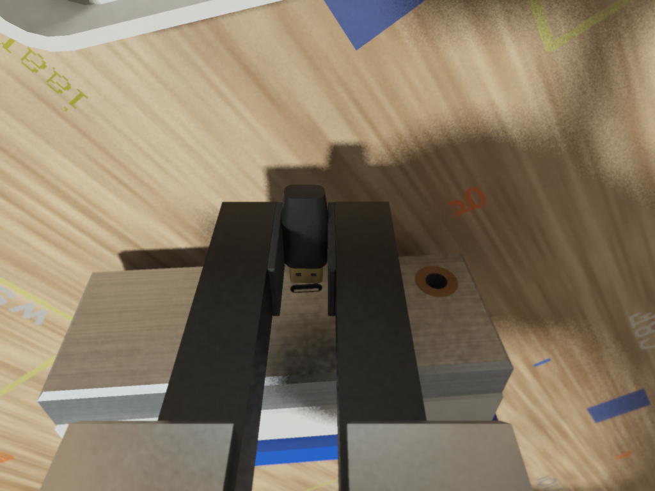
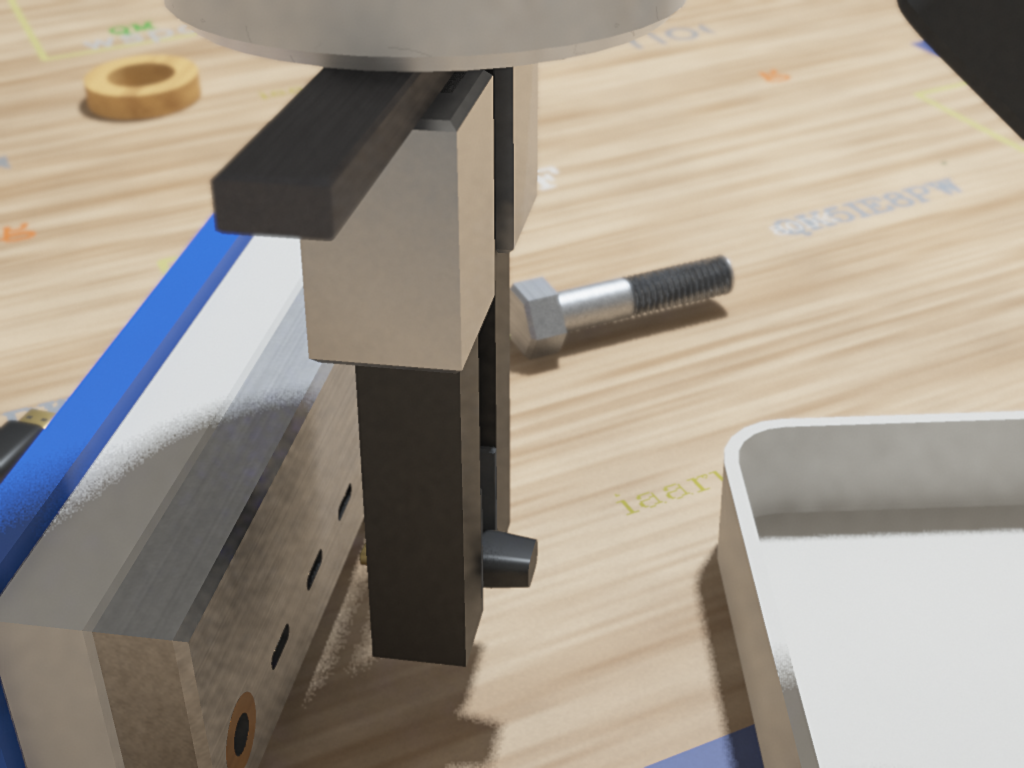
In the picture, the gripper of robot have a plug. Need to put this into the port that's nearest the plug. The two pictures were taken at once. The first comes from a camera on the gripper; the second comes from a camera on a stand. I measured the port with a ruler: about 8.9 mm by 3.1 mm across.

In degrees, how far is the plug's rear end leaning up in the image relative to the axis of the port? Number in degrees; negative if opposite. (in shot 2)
0
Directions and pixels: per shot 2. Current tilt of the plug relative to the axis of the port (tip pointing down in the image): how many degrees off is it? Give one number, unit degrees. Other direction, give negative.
0
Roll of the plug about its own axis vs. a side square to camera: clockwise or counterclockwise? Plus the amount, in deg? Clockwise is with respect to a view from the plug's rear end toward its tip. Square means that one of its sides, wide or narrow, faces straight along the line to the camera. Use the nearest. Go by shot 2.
Counterclockwise, 36 degrees
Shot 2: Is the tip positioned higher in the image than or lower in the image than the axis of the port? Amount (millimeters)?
Higher, 4.4 mm
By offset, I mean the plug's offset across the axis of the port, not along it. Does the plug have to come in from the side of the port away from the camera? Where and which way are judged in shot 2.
No
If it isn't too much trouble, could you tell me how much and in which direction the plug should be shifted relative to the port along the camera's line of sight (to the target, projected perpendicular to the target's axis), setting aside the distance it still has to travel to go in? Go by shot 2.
3.8 mm away from the camera
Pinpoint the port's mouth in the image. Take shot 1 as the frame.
[306, 288]
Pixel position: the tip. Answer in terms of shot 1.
[306, 280]
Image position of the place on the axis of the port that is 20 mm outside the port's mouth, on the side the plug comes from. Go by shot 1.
[304, 232]
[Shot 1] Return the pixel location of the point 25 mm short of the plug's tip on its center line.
[304, 200]
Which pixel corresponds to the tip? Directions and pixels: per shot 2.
[365, 546]
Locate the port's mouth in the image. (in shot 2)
[314, 569]
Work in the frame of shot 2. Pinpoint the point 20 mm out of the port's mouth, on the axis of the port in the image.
[433, 581]
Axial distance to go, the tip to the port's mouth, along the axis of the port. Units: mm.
9.1 mm
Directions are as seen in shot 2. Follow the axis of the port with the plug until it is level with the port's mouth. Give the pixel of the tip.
[311, 541]
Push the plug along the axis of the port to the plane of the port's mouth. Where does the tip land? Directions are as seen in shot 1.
[307, 304]
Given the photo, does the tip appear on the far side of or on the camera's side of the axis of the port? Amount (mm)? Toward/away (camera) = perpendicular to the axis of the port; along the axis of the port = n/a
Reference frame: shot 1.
Camera's side, 5.9 mm
